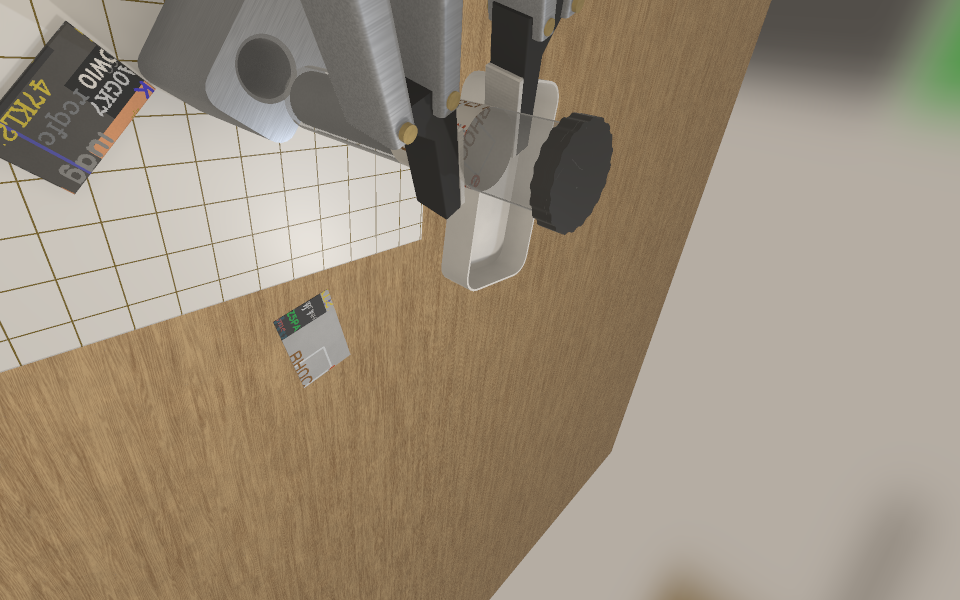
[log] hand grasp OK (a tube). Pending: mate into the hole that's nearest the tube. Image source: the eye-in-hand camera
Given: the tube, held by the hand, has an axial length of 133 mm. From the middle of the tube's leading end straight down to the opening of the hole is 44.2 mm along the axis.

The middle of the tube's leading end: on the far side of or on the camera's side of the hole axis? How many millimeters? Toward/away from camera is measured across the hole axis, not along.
camera's side, 3.0 mm
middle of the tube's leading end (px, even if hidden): [311, 98]
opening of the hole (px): [267, 69]
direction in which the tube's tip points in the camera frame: [-0.75, -0.39, 0.53]
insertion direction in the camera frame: [-0.75, -0.39, 0.53]
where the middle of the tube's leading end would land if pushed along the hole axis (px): [259, 83]
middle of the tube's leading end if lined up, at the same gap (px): [319, 83]
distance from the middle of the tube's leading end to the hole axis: 7.5 mm
